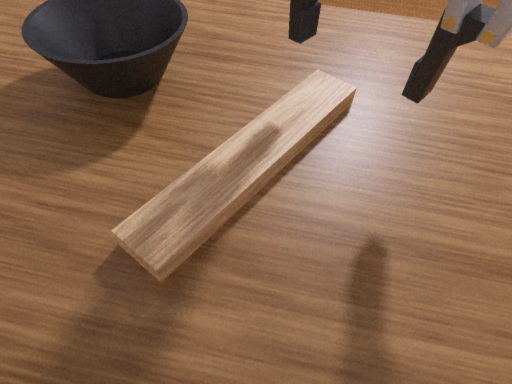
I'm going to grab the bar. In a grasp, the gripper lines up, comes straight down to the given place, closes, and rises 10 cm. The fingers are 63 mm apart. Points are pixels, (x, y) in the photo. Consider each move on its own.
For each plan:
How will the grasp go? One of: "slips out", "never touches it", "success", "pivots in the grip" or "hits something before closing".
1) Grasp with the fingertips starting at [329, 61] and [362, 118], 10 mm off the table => slips out
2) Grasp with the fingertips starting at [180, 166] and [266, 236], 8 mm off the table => success
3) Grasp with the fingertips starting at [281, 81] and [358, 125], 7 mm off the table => success
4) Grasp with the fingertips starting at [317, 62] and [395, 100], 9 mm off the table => never touches it
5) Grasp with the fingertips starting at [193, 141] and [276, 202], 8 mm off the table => success
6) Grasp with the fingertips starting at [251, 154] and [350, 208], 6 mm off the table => hits something before closing
